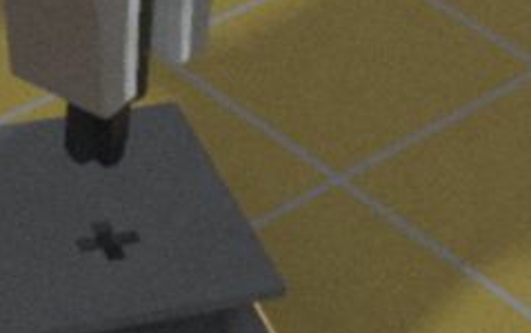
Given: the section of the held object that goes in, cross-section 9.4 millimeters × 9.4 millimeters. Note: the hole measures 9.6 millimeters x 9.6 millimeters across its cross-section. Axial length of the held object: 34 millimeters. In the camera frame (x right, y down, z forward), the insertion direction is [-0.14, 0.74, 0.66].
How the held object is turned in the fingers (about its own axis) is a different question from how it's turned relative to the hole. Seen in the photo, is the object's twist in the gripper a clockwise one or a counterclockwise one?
It's a clockwise twist.
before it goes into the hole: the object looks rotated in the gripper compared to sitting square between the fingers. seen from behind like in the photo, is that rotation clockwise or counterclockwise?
clockwise
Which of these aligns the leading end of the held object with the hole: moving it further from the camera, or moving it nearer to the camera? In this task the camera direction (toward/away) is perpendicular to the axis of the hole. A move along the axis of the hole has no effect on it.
Further
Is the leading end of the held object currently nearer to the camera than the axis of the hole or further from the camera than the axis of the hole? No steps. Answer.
Nearer
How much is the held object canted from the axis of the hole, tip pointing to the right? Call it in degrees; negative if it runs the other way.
-2
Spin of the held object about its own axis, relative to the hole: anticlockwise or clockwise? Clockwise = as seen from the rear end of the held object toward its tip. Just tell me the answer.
Anticlockwise
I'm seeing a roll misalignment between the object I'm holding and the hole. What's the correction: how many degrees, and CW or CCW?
20° CW
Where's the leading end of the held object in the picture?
[95, 154]
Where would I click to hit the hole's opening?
[108, 241]
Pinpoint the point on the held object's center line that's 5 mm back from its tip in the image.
[97, 125]
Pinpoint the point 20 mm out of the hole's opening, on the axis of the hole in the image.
[111, 132]
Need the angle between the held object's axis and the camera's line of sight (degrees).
57°
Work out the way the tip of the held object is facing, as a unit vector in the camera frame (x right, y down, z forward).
[-0.17, 0.76, 0.62]
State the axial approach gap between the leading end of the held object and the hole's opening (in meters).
0.018 m
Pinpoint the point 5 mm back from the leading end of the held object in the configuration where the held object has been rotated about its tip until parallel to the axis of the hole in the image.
[96, 126]
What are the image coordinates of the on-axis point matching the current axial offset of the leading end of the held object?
[110, 141]
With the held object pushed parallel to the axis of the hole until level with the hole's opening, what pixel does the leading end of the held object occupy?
[93, 254]
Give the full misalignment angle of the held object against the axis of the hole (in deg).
3°
